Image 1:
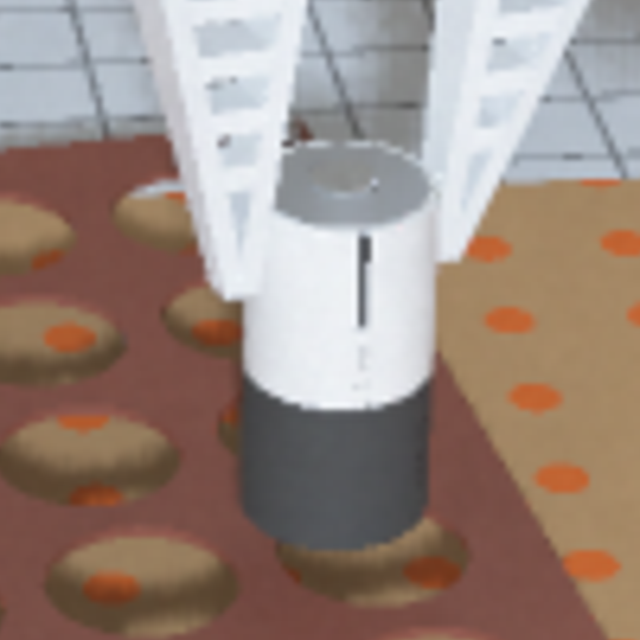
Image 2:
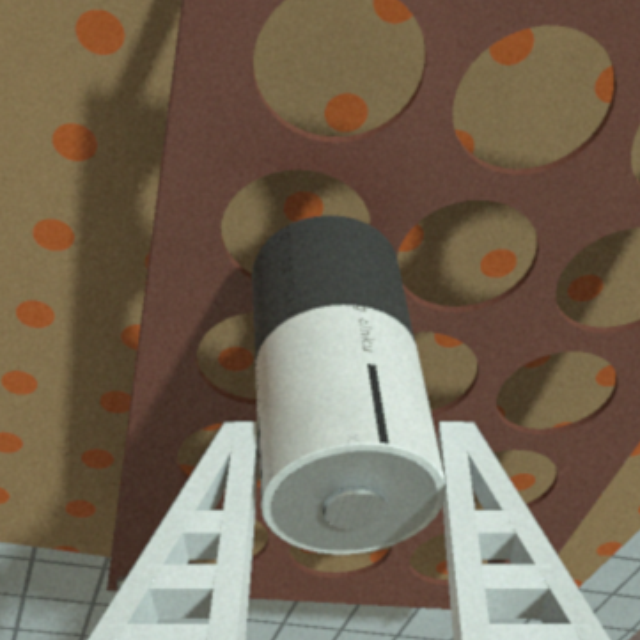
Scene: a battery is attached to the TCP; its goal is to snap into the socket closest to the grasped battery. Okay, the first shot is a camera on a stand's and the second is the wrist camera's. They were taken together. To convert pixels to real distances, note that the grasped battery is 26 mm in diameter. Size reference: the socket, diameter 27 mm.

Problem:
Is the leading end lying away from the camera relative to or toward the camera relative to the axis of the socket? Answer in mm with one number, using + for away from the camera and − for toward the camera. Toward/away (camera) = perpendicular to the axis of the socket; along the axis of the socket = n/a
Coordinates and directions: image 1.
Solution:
0.5
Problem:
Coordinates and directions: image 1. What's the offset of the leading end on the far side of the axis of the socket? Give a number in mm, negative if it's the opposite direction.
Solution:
0.5
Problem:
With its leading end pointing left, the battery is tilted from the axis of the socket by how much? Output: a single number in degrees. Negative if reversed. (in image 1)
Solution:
-1
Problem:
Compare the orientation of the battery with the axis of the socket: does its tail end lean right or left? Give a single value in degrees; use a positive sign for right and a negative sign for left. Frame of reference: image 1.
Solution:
-1
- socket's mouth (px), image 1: (372, 550)
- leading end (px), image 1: (333, 501)
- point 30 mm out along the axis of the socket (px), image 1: (382, 364)
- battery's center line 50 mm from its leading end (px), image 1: (343, 184)
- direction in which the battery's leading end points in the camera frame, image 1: [-0.04, 0.90, 0.42]
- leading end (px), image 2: (325, 273)
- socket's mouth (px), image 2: (296, 233)
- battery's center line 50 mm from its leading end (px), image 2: (354, 504)
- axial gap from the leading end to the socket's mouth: 7.5 mm
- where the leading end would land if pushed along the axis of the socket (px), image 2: (322, 247)
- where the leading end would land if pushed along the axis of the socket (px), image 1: (331, 546)
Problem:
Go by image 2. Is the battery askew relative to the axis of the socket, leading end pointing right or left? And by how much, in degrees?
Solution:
left, 1°
